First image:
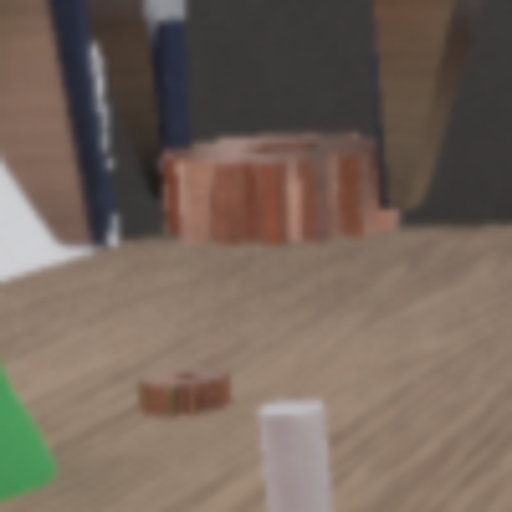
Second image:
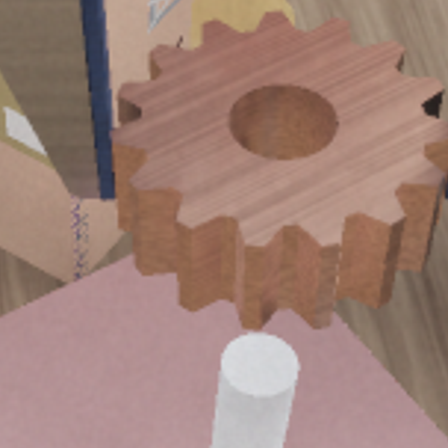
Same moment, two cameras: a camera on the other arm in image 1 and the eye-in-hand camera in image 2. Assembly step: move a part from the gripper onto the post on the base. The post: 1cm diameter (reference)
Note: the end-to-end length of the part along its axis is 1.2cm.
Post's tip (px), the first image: (291, 408)
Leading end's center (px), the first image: (283, 224)
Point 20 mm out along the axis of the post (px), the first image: (280, 279)
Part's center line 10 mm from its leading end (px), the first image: (280, 159)
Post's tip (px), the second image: (260, 364)
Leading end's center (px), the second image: (277, 208)
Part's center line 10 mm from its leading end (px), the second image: (282, 135)
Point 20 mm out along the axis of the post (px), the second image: (277, 257)
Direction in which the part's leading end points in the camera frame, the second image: [0.00, 0.52, 0.85]
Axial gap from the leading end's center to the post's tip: 2.83 cm
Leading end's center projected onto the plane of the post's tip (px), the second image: (253, 366)
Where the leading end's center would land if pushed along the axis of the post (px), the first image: (298, 407)
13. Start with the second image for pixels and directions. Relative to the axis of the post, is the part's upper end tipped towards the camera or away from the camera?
Away
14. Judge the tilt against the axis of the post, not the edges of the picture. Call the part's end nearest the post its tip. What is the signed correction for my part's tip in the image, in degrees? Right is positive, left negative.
-4°
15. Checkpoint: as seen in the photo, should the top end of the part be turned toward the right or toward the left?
right
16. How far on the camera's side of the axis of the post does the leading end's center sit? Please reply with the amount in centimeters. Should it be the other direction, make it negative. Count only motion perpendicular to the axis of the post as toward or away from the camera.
0.06
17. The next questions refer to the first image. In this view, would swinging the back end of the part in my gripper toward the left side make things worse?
No
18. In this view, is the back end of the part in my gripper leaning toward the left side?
No
